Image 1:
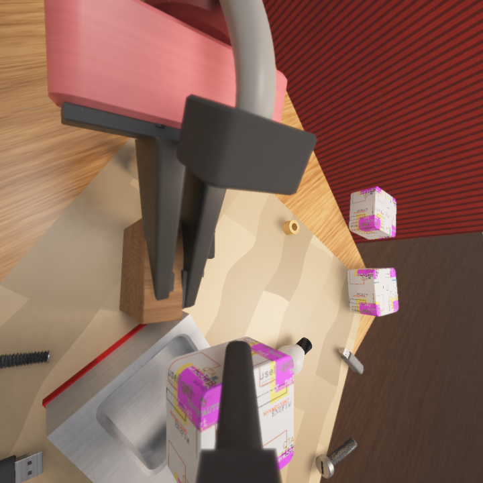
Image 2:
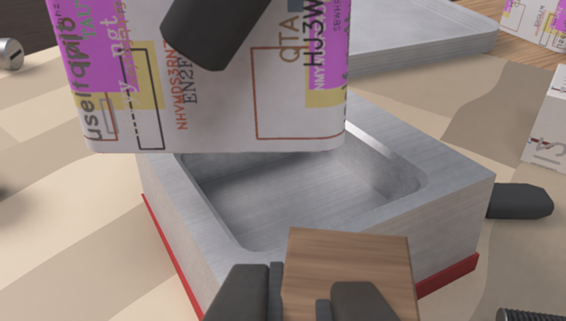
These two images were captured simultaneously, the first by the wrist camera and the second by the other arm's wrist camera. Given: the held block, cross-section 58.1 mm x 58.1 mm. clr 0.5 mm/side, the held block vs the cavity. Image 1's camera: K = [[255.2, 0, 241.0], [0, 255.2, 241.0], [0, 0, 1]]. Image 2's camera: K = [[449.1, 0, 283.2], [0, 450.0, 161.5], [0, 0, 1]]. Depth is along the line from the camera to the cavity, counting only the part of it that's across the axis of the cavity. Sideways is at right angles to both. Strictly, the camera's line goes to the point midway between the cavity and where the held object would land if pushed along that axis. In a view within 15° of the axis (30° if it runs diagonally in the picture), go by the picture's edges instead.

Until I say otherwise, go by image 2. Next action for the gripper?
Turn the held block 31 degrees anticlockwise, as seen from its rear end. Shift the held block 17.7 mm to the right and 7.7 mm further from the camera. Then guide it straight in.
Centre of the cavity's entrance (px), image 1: [169, 401]
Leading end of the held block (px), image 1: [213, 394]
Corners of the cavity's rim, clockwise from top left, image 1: [95, 411], [183, 332], [223, 393], [153, 476]
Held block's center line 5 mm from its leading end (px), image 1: [218, 399]
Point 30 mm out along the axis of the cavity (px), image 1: [191, 427]
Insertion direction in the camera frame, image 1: [-0.61, 0.03, 0.79]
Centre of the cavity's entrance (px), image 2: [293, 162]
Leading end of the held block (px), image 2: [229, 100]
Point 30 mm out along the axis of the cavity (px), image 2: [292, 72]
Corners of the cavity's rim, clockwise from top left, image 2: [174, 147], [320, 107], [430, 181], [248, 252]
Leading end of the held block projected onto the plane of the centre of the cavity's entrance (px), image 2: [237, 179]
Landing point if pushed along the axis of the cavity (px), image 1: [193, 377]
